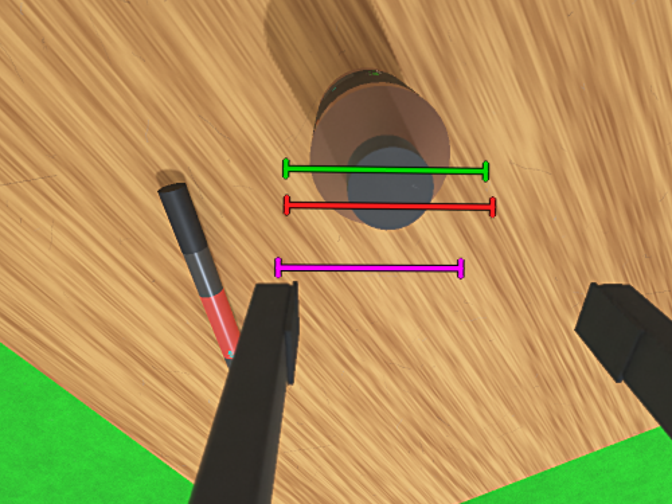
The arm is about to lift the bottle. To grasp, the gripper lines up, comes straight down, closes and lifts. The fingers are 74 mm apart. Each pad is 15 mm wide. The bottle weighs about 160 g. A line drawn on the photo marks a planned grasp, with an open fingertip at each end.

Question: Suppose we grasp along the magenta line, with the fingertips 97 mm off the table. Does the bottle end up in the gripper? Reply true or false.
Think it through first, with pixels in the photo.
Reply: Open fingertips: (278, 267) and (460, 268)
Way in: clear.
Between the pads: nothing. They close 18 mm to the side of it.
Answer: false
